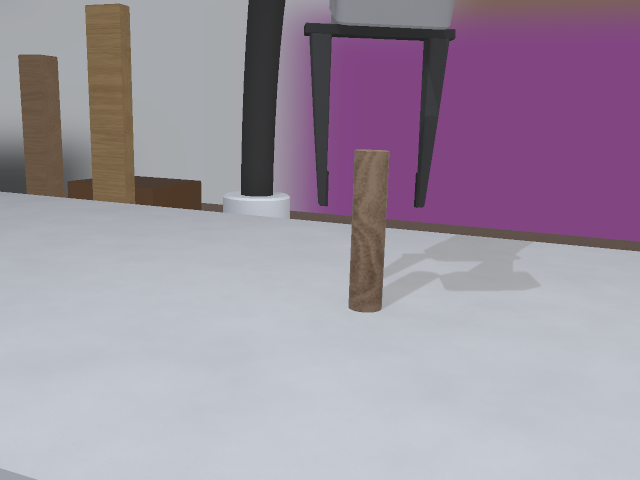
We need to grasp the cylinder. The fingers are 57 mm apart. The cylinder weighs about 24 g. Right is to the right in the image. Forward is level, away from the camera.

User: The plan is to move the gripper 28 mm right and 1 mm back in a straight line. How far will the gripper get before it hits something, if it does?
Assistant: About 18 mm
